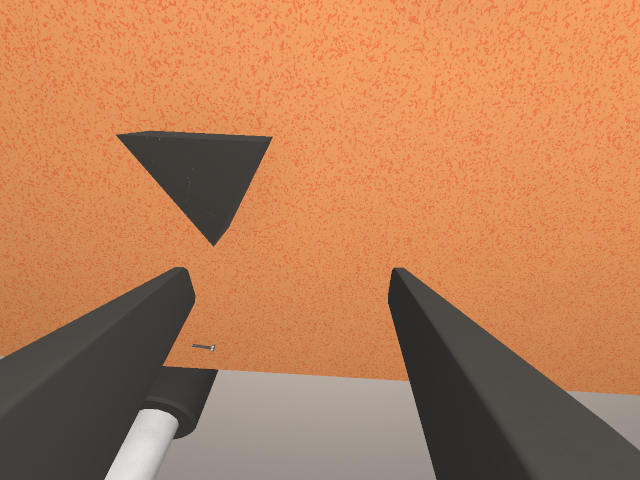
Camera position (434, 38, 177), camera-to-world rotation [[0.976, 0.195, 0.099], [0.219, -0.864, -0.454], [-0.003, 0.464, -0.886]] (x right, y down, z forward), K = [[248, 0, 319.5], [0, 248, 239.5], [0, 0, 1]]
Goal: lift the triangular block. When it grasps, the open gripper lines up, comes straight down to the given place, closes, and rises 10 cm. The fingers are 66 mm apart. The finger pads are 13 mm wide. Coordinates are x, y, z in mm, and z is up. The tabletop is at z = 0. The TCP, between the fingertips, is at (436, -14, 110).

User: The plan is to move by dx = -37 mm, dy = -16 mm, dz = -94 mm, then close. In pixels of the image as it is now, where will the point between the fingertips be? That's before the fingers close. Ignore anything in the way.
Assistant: (247, 206)

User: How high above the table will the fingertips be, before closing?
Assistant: 16 mm

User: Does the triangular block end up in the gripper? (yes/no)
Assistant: no

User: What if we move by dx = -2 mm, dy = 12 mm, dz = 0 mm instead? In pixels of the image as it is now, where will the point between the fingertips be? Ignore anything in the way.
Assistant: (291, 252)

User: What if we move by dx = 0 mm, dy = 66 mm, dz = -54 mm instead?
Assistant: (332, 72)
